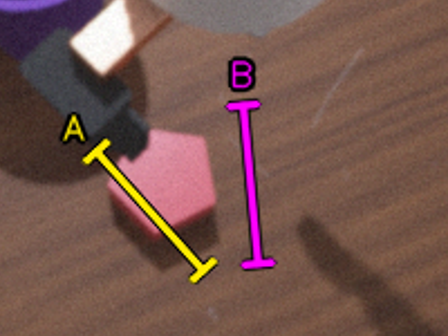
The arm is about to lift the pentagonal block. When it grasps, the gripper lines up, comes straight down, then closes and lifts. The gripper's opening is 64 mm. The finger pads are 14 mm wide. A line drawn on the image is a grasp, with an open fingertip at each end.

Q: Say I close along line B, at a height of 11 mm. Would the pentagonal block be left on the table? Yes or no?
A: Yes
